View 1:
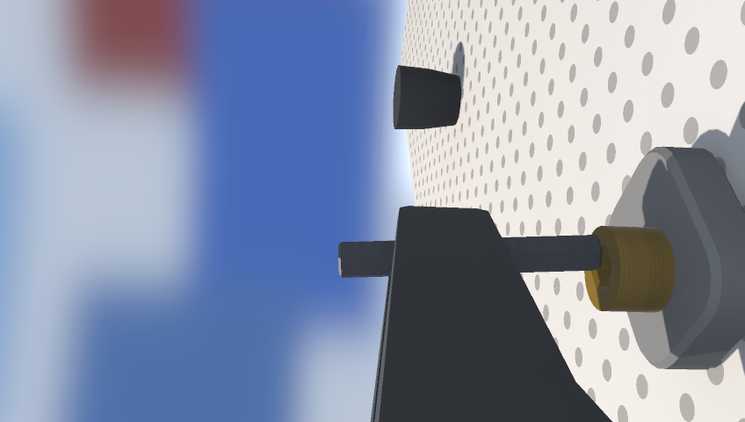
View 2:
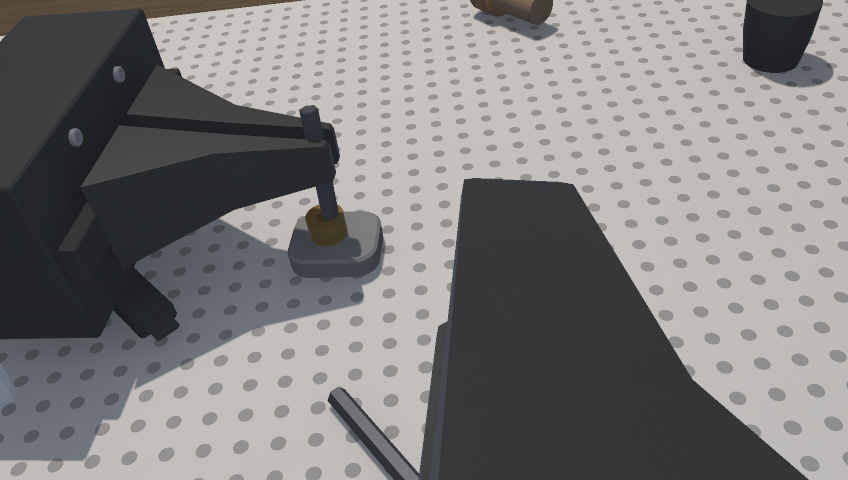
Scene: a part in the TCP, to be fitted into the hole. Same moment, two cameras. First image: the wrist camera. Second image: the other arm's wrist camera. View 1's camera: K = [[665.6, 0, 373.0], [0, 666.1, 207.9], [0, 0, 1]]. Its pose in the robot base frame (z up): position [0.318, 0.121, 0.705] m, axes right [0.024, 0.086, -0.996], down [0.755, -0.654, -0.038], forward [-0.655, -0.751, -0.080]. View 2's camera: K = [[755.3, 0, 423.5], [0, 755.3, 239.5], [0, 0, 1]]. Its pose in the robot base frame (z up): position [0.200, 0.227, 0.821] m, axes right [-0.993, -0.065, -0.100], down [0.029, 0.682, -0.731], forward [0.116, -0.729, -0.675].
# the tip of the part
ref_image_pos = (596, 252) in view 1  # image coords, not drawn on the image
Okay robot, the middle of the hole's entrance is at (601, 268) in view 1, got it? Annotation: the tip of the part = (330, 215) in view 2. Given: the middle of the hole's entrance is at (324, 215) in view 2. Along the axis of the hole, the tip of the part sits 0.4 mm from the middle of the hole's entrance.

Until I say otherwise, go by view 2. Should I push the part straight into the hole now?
No. Tilt the part's tail end 5.5 degrees closer to the camera, pivoting on its tip. Move the part 1.9 mm left and 1.4 mm farther from the camera. Then guide it straight in.
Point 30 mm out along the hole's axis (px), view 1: (401, 261)
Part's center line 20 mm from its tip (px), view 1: (464, 256)
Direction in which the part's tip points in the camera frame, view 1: [1.00, -0.03, 0.01]
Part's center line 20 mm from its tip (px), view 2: (319, 163)
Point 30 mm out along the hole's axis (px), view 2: (305, 140)
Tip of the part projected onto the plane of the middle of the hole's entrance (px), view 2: (330, 216)
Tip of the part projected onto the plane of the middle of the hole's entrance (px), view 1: (599, 252)
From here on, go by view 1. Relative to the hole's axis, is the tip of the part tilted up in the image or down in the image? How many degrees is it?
3.5 degrees up
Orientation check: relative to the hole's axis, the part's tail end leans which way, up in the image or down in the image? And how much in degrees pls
3.5 degrees down
